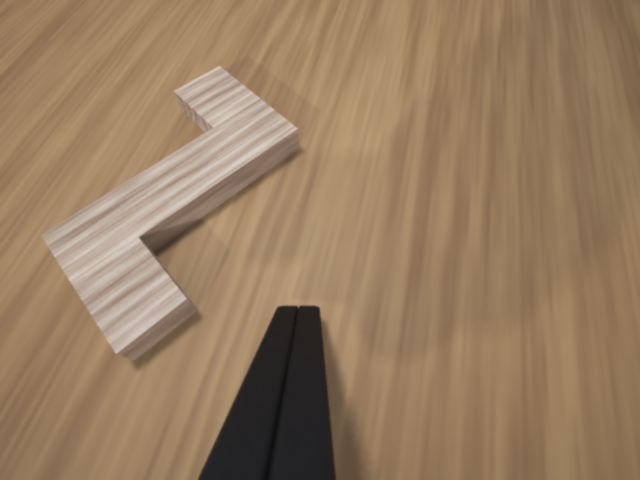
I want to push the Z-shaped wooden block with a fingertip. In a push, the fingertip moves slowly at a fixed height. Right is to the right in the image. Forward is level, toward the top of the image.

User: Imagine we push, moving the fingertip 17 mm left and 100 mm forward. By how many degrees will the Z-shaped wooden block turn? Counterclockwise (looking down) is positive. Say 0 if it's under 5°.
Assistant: 21

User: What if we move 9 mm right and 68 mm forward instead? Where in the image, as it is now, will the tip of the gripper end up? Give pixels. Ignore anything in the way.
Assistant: [323, 154]

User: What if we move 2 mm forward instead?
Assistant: [298, 304]
